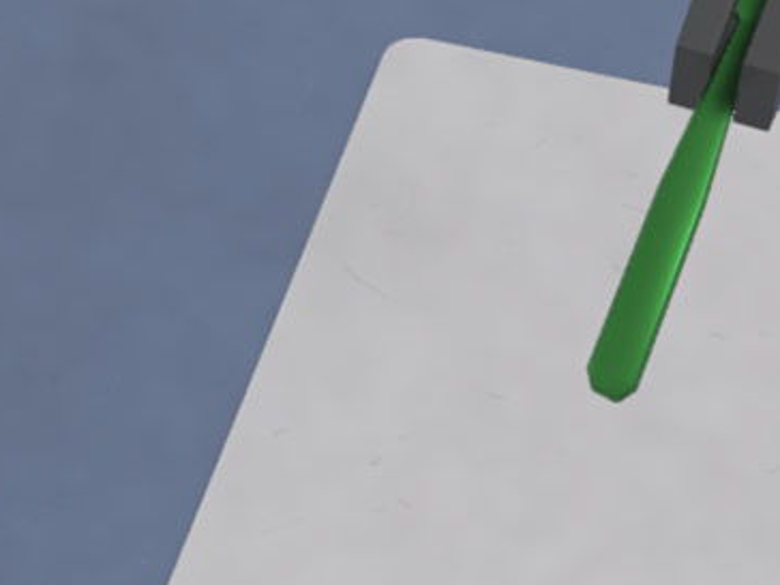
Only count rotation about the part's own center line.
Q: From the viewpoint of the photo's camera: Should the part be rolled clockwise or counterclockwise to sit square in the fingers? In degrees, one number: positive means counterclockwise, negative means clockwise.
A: 19

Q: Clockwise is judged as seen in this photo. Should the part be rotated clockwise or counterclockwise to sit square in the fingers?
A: counterclockwise

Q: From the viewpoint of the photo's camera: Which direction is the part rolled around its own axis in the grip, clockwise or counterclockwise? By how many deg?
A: 19 degrees clockwise

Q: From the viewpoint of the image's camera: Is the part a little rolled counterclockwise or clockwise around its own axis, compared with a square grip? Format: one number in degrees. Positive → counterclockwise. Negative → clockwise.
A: -19
